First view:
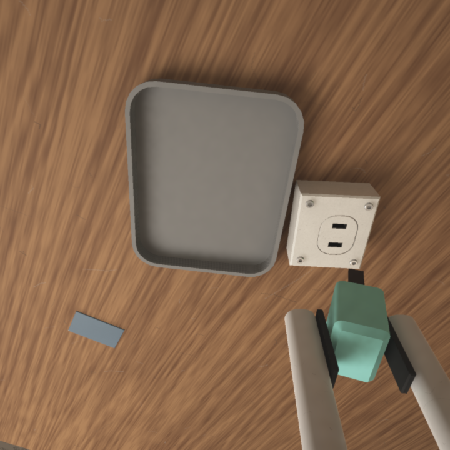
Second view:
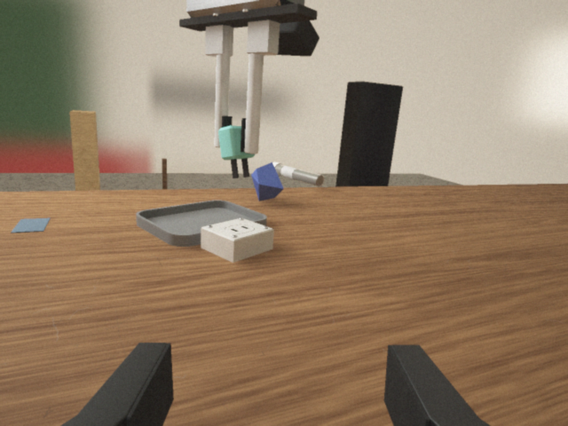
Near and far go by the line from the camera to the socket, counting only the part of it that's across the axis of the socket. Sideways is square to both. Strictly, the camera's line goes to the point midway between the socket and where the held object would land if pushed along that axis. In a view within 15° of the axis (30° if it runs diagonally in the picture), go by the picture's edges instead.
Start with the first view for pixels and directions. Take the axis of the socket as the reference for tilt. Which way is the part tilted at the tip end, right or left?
Right

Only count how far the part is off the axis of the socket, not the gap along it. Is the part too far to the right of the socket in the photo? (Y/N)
N

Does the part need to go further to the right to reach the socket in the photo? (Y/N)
Y

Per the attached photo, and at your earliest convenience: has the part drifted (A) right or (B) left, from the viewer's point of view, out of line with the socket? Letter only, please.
B

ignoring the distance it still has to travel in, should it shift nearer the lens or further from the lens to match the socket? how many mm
further from the lens, 4.7 mm

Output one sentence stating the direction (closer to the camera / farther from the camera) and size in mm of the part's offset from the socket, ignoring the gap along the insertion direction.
The part is 4.7 mm closer to the camera.

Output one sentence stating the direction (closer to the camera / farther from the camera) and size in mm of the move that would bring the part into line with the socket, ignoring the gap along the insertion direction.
Move it 4.7 mm farther from the camera.

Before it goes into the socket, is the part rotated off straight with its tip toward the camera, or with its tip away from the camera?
It's rotated with its tip away from the camera.

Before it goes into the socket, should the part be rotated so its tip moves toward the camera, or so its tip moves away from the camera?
It should be rotated so its tip moves toward the camera.

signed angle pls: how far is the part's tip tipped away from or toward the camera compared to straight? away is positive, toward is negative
+8°
